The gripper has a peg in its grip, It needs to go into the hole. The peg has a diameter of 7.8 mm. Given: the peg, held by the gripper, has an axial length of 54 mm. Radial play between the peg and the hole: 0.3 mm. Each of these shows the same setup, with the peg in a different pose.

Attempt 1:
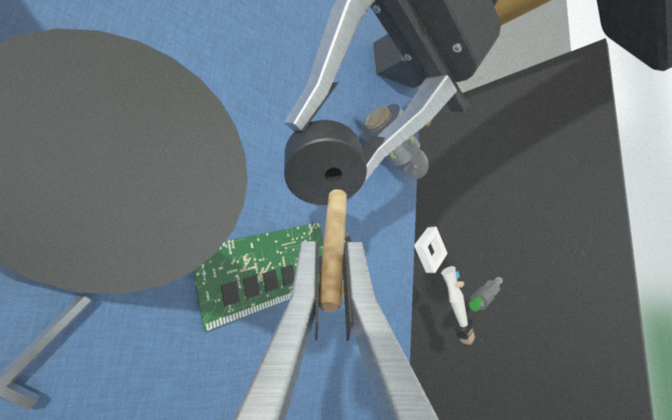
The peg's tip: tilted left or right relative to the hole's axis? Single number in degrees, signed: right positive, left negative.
9
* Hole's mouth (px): (333, 174)

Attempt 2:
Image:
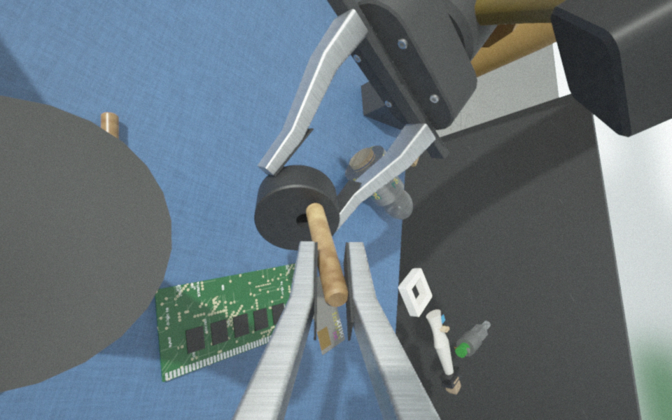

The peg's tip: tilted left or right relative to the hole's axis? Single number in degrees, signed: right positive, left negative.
-5
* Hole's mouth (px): (305, 220)

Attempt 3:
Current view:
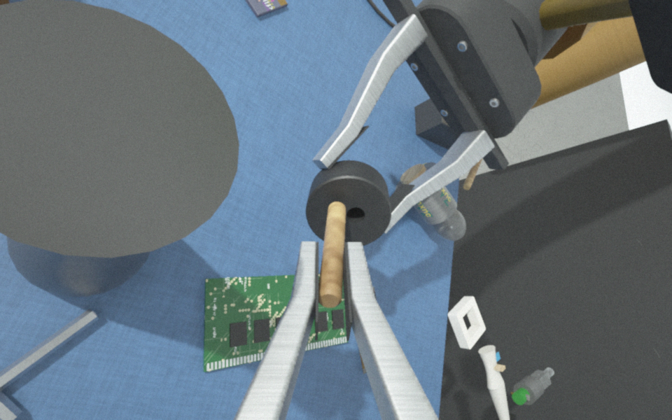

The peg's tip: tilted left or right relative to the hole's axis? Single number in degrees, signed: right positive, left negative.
0
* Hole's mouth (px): (355, 215)

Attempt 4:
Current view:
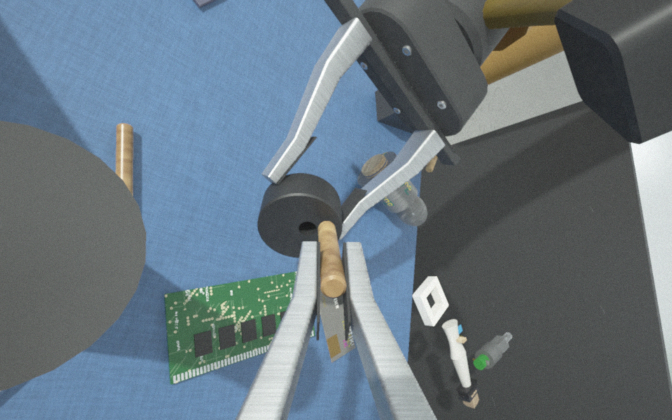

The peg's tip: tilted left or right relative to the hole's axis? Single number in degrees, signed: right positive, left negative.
-1
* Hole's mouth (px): (307, 228)

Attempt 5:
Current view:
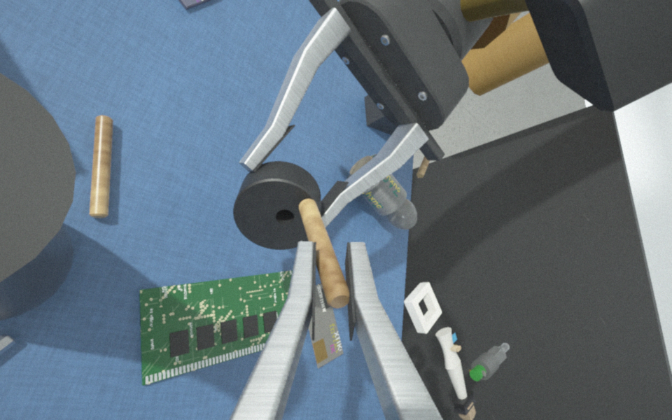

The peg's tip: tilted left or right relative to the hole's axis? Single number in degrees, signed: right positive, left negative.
-13
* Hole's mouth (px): (285, 217)

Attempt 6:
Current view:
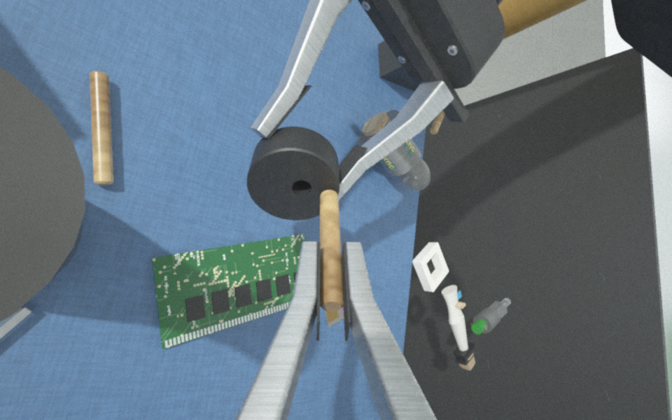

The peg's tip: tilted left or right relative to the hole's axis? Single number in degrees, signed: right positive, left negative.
0
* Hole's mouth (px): (301, 188)

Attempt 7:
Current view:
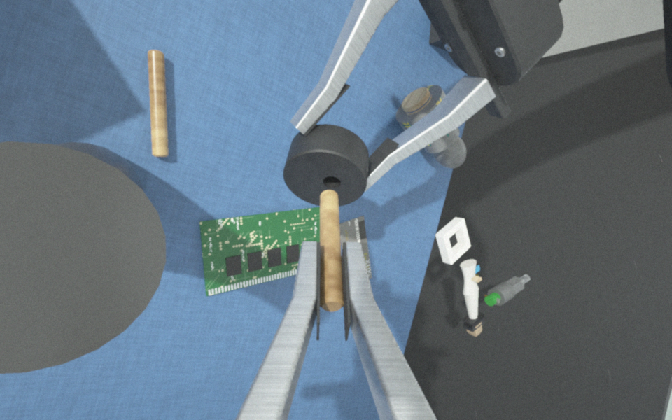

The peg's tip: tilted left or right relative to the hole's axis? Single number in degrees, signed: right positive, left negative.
-7
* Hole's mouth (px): (331, 182)
